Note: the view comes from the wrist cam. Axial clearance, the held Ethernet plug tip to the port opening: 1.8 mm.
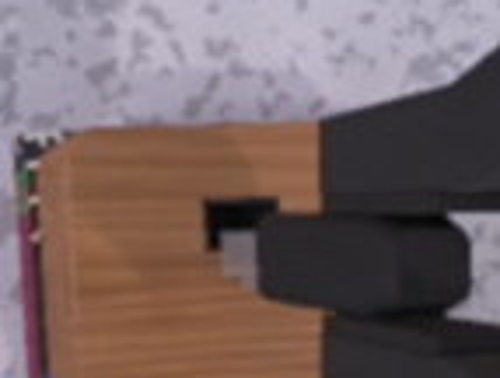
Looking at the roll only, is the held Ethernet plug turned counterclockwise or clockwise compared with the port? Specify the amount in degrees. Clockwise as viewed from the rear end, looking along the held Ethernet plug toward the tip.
Clockwise, 2 degrees

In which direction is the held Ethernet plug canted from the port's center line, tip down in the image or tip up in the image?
Up

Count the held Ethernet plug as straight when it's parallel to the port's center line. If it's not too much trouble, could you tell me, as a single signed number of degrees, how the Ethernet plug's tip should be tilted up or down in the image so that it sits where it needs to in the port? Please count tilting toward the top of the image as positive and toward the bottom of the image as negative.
-5°

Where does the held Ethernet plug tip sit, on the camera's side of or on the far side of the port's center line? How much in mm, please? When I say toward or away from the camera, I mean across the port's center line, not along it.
Far side, 0.4 mm

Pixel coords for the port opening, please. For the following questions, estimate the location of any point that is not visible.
(242, 223)

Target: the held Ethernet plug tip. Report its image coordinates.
(255, 253)

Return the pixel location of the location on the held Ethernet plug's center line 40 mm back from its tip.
(395, 263)

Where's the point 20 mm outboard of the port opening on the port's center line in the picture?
(301, 212)

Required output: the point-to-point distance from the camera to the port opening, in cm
19.8 cm

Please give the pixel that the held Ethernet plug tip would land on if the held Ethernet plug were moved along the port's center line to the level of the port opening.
(250, 254)
